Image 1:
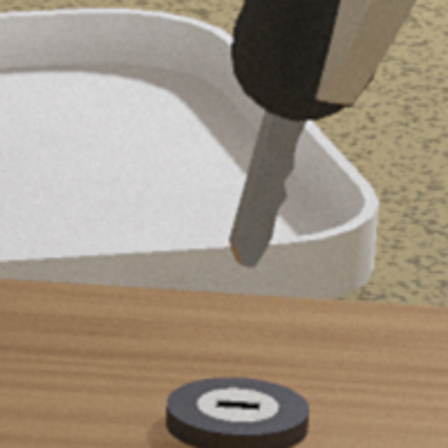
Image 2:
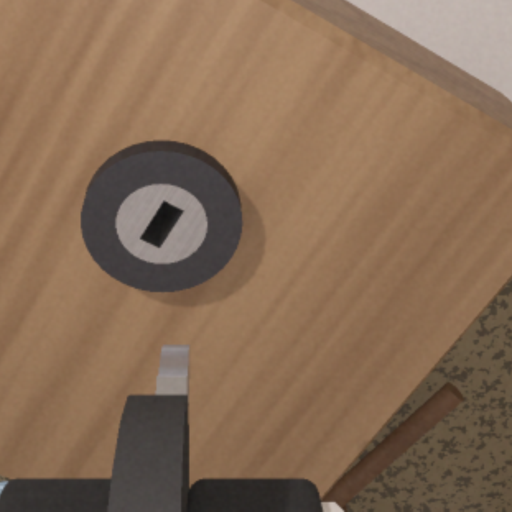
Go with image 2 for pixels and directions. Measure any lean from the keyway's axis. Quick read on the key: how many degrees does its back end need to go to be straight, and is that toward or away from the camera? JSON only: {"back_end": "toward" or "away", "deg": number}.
{"back_end": "away", "deg": 14.5}

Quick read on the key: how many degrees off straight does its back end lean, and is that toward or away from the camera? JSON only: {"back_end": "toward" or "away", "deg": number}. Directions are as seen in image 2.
{"back_end": "toward", "deg": 14.5}

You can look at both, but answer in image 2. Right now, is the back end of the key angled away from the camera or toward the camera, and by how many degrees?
Toward the camera, 14.5 degrees

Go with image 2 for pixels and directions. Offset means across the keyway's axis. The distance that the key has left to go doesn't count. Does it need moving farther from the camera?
No.

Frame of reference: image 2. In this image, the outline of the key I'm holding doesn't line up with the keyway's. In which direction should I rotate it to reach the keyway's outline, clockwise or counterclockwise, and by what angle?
Clockwise, 30.2°.

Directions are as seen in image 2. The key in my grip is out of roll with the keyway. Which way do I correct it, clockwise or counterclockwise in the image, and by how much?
Clockwise, by 30.2°.

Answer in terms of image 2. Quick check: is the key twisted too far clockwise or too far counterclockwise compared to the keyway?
counterclockwise

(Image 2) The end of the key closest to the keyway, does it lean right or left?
It leans right.

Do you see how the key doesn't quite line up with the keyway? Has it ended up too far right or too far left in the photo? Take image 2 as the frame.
It's ended up too far right.
